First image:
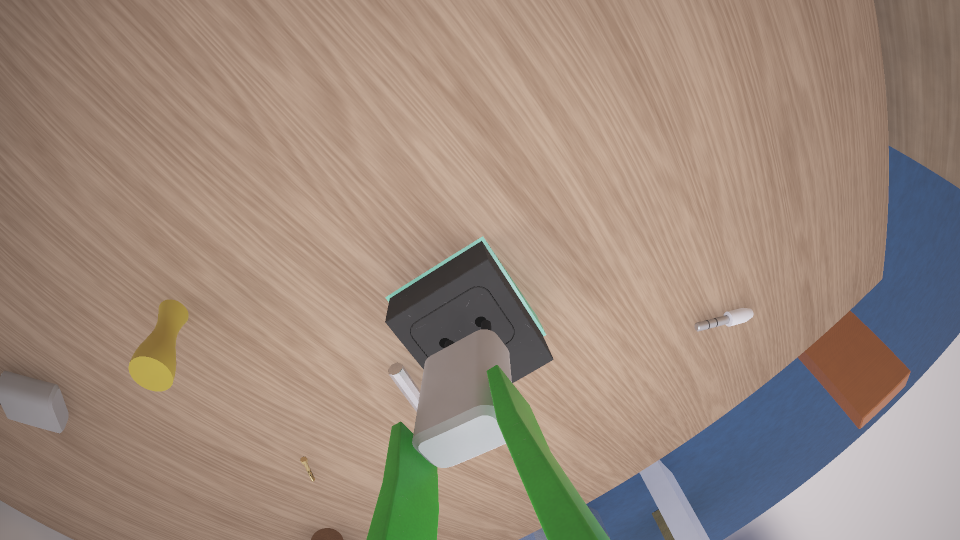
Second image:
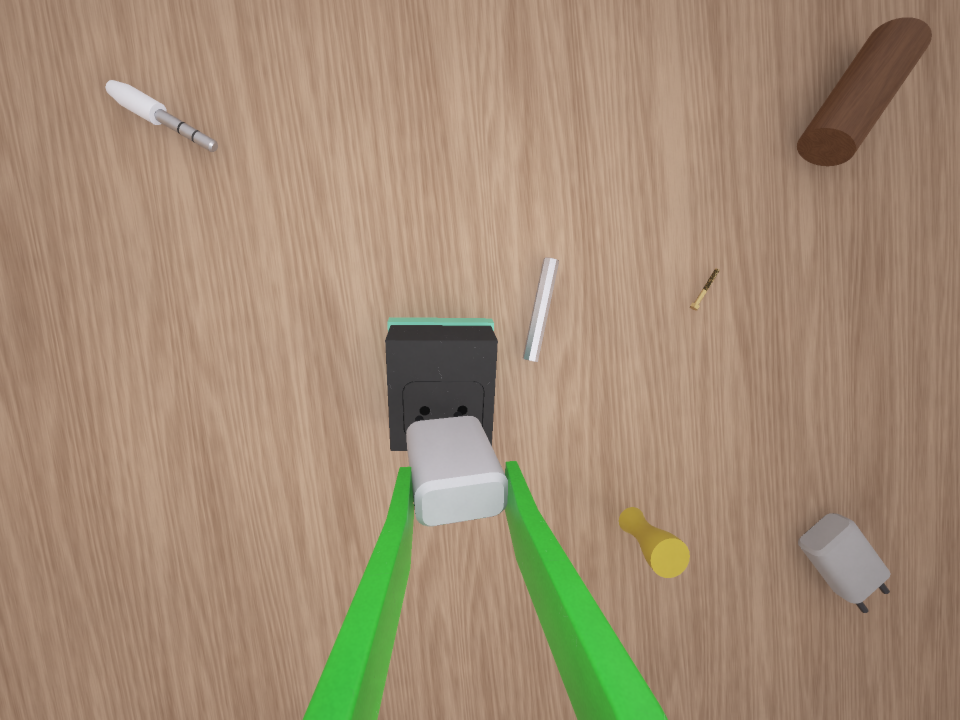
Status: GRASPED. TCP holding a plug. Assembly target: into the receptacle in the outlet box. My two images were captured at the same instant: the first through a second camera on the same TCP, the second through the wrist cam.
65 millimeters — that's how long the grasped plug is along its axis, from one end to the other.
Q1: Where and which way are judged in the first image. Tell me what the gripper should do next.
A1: Swing the plug's tail end 6° to the right and 4° toward the viewer, pivoting on its tip. Shift the plug 2.1 mm to the left and 1.9 mm away from the viewer. Then push it straight in.
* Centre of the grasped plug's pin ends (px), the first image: [467, 333]
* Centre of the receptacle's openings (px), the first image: [462, 332]
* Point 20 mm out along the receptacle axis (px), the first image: [465, 355]
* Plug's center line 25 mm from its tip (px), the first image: [466, 368]
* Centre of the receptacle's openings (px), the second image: [443, 410]
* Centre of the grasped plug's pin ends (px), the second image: [438, 417]
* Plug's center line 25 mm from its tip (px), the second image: [446, 443]
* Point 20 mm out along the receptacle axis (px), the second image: [444, 431]
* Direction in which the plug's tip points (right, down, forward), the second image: [-0.23, -0.34, 0.91]
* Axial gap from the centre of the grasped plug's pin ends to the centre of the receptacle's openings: 5.1 mm
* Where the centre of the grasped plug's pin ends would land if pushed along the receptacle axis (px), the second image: [438, 412]
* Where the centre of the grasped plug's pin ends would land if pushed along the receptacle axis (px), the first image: [466, 328]
